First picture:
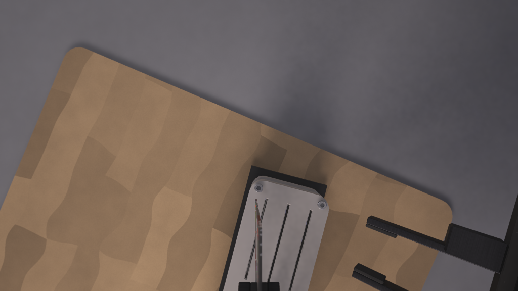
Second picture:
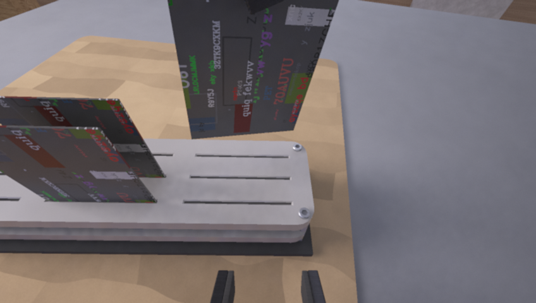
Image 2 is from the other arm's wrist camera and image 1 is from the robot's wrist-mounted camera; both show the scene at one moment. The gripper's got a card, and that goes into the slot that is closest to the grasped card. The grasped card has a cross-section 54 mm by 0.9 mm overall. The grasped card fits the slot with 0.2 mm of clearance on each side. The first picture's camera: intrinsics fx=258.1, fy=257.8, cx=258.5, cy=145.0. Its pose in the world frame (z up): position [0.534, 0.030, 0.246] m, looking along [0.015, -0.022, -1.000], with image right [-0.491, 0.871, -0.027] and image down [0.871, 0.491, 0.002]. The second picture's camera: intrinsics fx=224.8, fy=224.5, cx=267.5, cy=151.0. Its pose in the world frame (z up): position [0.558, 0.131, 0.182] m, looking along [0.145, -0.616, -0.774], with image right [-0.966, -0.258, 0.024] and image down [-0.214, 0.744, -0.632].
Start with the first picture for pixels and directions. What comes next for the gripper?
Tilt the card's tail end 2.2 deg to the left and 7.0 deg away from the viewer, pivoting on its tip. Twist it 14.8 deg clockwise, as seen from its tail end. Shift the card 0.26 cm away from the viewer. Then slide it straight in.
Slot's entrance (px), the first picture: (256, 238)
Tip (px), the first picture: (256, 246)
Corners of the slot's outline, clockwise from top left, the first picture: (265, 199), (267, 200), (247, 277), (245, 277)
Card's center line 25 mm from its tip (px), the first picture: (256, 259)
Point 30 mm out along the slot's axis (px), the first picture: (254, 259)
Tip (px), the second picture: (245, 134)
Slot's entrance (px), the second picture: (242, 155)
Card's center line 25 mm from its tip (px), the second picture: (249, 96)
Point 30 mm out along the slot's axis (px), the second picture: (238, 117)
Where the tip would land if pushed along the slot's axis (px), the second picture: (247, 156)
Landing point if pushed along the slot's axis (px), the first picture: (257, 234)
